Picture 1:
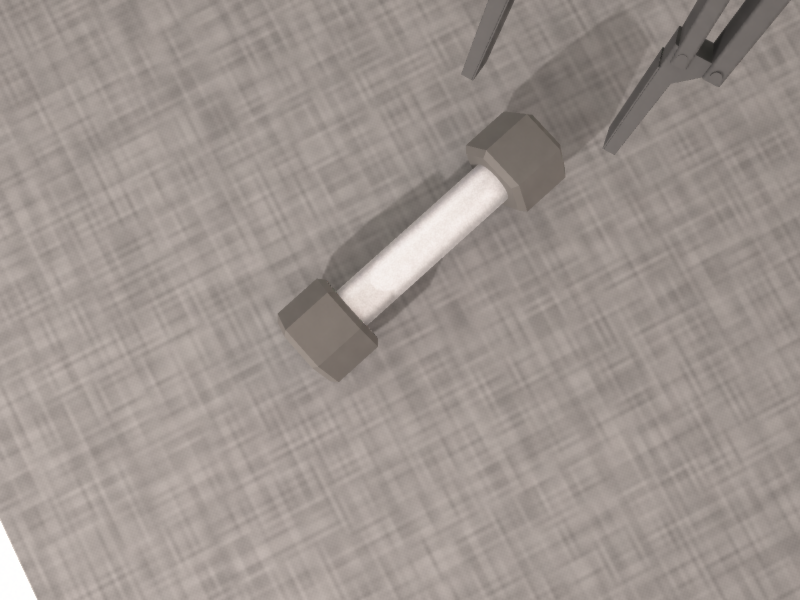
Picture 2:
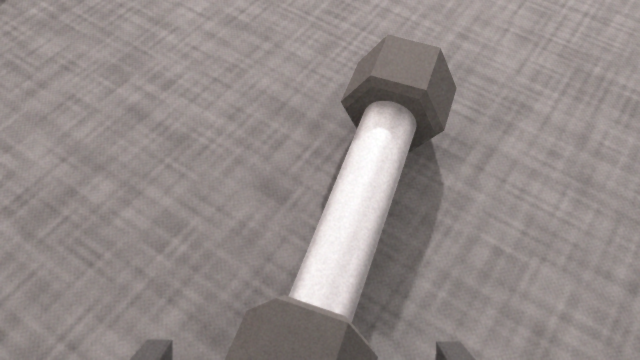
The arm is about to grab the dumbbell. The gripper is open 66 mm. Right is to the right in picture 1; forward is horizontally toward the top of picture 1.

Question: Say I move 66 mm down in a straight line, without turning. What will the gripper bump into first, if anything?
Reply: The table
